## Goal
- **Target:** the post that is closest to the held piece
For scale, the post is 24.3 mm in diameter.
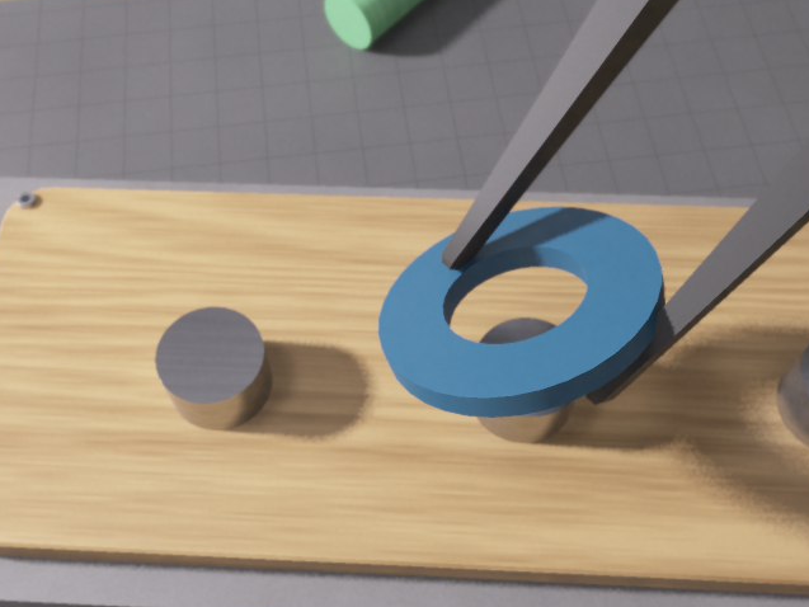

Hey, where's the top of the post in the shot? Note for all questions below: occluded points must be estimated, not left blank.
(528, 365)
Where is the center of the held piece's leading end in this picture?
(519, 313)
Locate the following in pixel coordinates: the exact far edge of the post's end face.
(540, 319)
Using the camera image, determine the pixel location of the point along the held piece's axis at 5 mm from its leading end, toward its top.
(513, 293)
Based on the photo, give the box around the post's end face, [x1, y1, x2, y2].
[473, 317, 584, 416]
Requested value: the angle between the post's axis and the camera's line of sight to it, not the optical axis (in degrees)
27°
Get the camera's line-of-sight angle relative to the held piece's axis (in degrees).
50°
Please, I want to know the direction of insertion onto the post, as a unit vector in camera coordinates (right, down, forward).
[0.03, 0.47, 0.88]
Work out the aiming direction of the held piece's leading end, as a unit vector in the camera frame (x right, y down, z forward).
[0.32, 0.72, 0.62]
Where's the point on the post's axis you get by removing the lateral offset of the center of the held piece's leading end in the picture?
(547, 297)
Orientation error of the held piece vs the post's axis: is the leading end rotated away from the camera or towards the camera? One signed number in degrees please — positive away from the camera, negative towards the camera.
-16
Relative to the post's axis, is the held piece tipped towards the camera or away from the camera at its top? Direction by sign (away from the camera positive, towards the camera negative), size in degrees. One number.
+16
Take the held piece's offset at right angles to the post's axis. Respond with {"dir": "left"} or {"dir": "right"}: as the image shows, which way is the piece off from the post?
{"dir": "left"}
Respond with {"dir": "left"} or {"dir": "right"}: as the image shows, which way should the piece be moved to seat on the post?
{"dir": "right"}
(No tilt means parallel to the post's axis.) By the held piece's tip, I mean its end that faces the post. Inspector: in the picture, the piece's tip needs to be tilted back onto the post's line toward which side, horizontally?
Left
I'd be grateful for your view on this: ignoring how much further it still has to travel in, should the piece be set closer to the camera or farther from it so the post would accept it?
farther
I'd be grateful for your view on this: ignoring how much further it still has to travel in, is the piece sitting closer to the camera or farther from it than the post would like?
closer
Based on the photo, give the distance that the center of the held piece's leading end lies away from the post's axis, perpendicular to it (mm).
6.5 mm
